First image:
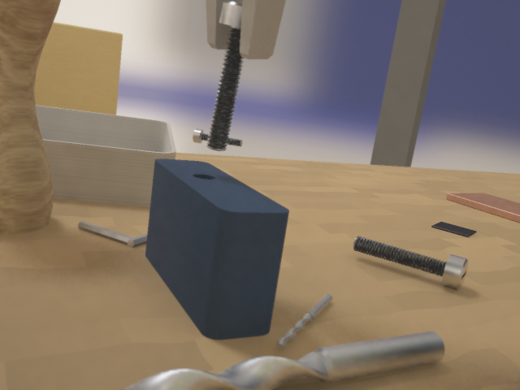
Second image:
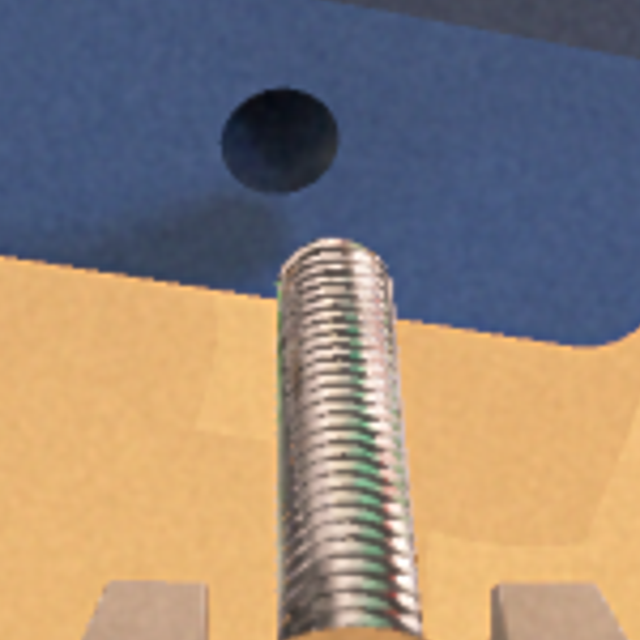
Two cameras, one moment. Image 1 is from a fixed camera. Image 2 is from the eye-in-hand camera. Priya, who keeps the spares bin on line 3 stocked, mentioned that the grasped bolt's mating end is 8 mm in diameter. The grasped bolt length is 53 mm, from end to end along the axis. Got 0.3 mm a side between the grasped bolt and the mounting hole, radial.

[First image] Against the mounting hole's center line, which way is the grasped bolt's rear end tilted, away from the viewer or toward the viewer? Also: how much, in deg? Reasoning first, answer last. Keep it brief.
If it were straight, the grasped bolt would be seen about 82° from end-on
It's seen about 76° from end-on
Its rear end leans 82 - 76 = 6° toward the viewer, so its tip points away from the viewer
Final answer: toward, 6 deg
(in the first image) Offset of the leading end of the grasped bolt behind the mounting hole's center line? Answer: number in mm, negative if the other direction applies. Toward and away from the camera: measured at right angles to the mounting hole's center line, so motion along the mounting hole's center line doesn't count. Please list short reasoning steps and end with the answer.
The first image: tip at (216, 148), mounting hole at (204, 176)
The second image: tip at (333, 284), mounting hole at (280, 142)
Let g be the gap along the axis, d the offset away from the first image's camera, and s the offset to the right in the first image
s ≈ 3.2 mm
In the first image it looks 11.4 mm out along the axis: 0.98 g + 0.2 d = 11.4
In the second image it looks 1.2 mm across the axis (right is positive): 0.65 d - 0.76 s = 1.2
Solving: g = 10.5 mm, d = 5.6 mm
Final answer: +5.6
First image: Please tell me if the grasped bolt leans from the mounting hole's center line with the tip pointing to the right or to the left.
left
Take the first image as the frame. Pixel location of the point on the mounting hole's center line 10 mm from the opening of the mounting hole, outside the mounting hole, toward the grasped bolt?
(207, 150)
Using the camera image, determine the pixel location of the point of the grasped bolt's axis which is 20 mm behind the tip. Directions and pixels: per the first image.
(226, 96)
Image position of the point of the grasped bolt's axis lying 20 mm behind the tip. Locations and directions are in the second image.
(341, 454)
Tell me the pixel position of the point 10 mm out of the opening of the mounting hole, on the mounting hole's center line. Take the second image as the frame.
(296, 208)
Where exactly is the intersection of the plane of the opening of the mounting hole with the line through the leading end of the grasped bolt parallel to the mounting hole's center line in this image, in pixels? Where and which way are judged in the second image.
(314, 212)
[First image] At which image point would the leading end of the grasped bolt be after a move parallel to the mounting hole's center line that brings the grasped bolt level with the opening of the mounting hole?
(212, 175)
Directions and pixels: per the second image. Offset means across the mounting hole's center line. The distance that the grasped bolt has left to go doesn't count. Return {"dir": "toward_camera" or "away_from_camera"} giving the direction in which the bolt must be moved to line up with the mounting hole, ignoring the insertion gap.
{"dir": "toward_camera"}
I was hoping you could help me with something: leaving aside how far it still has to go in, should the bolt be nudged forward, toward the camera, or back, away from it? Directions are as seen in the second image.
forward
